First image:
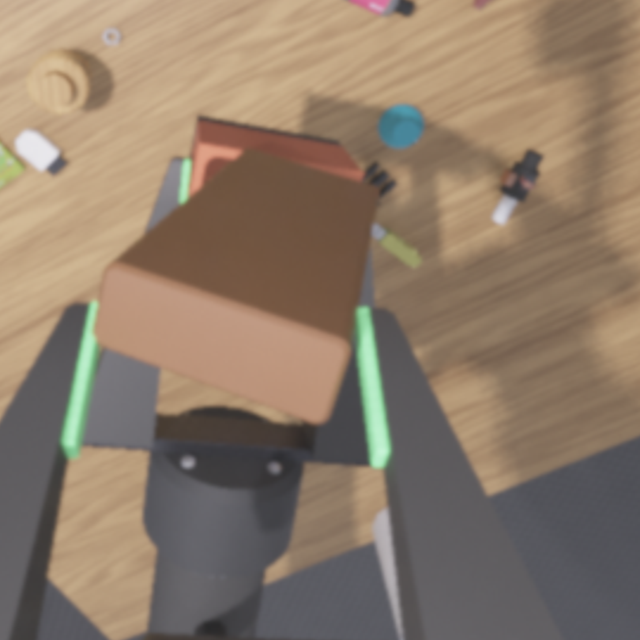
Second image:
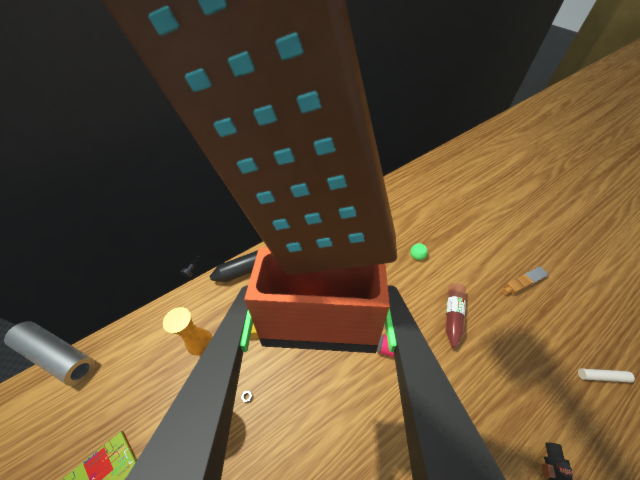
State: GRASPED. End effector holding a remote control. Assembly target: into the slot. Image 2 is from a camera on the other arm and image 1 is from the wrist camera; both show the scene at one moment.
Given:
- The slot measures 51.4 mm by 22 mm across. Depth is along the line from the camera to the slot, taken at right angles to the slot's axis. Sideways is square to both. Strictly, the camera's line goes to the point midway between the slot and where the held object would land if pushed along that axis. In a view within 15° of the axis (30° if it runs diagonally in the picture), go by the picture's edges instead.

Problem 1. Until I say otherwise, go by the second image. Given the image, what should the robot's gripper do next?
Swing the remote control's tail end 18 deg to the right, pivoting on its tip. Twist it 2 deg anticlockwise, as seen from its tail end. Shift the remote control 8.6 mm to the left and 5.7 mm nearer to the camera. Then slide it straight in.
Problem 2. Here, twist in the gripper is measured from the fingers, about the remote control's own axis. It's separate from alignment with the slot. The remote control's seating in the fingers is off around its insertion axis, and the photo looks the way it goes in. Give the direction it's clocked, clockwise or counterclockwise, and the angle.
clockwise, 13°
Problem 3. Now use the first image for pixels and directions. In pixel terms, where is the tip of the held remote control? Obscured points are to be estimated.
(304, 191)
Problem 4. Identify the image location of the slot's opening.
(273, 196)
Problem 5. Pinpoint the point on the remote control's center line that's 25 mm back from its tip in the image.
(292, 211)
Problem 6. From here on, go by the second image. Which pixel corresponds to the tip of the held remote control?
(339, 253)
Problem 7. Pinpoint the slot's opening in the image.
(318, 274)
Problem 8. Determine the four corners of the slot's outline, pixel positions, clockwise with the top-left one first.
(264, 252), (378, 257), (381, 299), (253, 293)
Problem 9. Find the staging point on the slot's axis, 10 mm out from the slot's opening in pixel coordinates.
(318, 259)
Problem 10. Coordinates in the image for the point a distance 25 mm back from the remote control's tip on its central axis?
(320, 209)
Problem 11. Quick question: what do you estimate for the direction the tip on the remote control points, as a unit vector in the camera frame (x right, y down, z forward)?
[0.31, 0.67, 0.68]
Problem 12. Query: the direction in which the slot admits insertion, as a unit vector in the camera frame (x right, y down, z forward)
[0.00, 0.68, 0.74]
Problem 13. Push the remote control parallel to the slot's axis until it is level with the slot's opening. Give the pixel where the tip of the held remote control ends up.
(338, 264)
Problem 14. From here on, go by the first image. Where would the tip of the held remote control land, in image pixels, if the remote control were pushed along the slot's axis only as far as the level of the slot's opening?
(301, 184)
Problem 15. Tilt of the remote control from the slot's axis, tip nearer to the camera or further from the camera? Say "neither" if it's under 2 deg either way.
further
